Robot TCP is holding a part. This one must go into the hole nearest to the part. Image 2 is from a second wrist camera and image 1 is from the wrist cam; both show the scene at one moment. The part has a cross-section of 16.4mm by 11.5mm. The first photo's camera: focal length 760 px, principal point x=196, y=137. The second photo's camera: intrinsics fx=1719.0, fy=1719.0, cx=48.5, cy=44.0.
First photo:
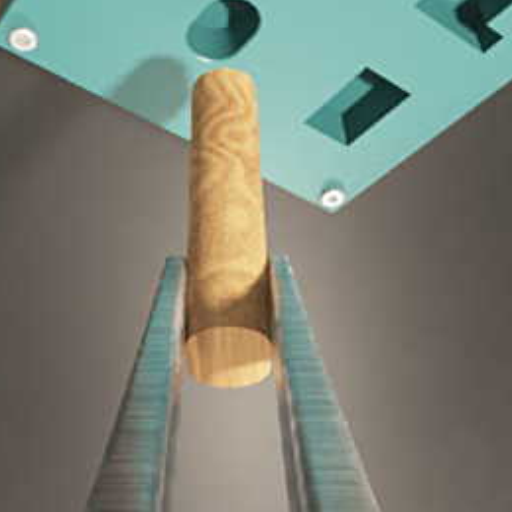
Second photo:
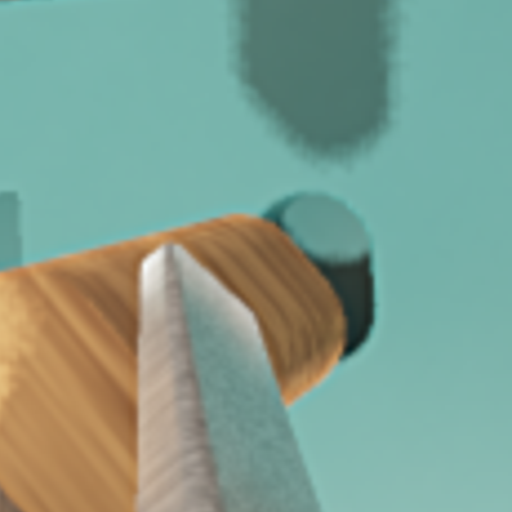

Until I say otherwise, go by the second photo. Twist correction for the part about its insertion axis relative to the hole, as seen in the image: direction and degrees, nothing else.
clockwise 37°
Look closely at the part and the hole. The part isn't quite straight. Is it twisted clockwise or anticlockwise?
anticlockwise
